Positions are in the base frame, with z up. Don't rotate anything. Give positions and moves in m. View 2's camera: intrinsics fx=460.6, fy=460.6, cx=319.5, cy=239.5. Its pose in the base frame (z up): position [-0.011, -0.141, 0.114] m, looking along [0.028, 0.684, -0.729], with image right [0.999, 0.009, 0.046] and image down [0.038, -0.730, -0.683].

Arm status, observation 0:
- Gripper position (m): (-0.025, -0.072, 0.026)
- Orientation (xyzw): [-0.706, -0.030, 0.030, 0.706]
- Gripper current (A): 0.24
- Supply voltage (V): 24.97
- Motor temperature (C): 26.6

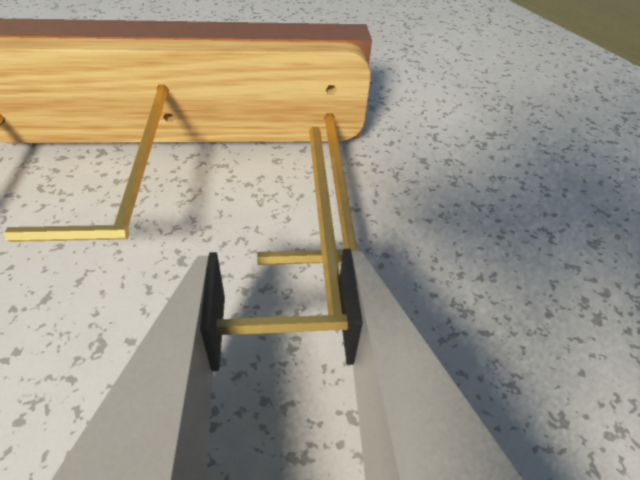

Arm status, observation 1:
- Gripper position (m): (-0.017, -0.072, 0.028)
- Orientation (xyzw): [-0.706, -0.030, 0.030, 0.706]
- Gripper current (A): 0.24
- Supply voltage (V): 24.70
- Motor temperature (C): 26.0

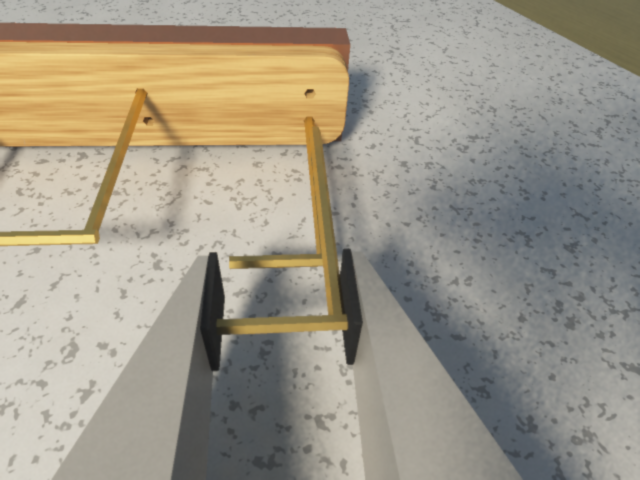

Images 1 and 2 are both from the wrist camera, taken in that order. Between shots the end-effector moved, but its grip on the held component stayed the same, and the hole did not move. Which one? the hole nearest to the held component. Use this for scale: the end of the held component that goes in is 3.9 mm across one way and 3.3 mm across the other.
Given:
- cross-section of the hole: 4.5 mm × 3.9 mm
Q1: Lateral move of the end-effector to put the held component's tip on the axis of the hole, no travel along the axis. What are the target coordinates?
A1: (-0.017, -0.072, 0.028)
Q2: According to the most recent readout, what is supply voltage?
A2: 24.70 V
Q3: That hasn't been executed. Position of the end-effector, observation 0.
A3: (-0.025, -0.072, 0.026)
